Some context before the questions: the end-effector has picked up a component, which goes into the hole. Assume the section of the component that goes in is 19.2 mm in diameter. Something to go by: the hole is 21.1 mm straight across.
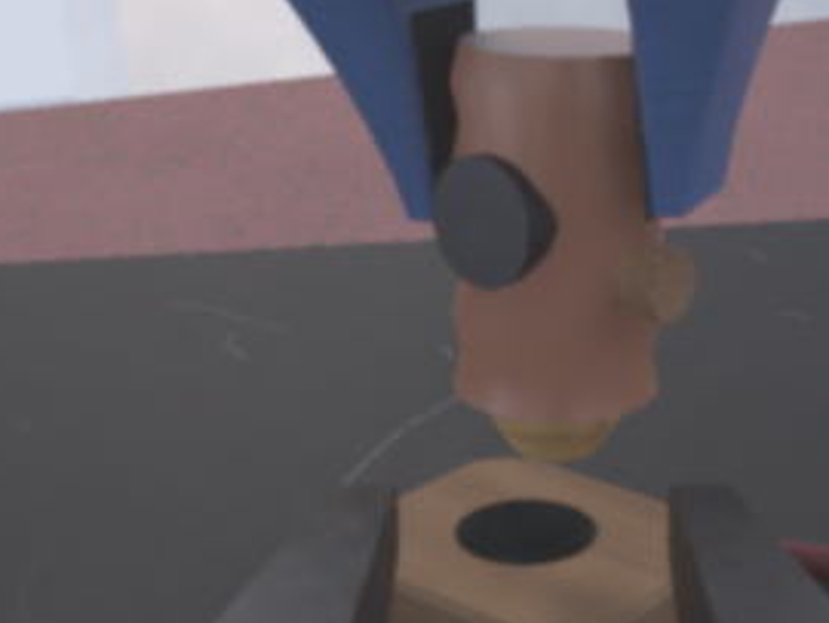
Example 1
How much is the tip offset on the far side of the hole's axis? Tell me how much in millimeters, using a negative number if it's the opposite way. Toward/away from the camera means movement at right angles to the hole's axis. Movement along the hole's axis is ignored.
2.8
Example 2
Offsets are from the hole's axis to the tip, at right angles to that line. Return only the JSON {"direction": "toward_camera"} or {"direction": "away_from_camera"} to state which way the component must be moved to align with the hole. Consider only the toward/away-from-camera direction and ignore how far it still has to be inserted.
{"direction": "toward_camera"}
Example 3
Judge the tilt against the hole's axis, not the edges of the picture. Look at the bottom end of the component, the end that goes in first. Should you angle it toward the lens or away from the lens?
away
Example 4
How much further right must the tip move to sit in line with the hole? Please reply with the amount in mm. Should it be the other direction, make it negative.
-4.2
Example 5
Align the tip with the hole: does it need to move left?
yes
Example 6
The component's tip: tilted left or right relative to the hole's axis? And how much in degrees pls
left, 1 degree
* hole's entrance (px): (526, 530)
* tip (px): (554, 445)
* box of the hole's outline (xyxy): [454, 498, 598, 565]
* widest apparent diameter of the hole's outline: 144 px
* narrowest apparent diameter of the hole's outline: 66 px
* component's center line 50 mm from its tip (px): (561, 91)
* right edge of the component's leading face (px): (595, 446)
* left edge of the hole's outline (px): (454, 531)
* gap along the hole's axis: 12.4 mm
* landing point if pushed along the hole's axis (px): (554, 521)
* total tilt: 2 degrees
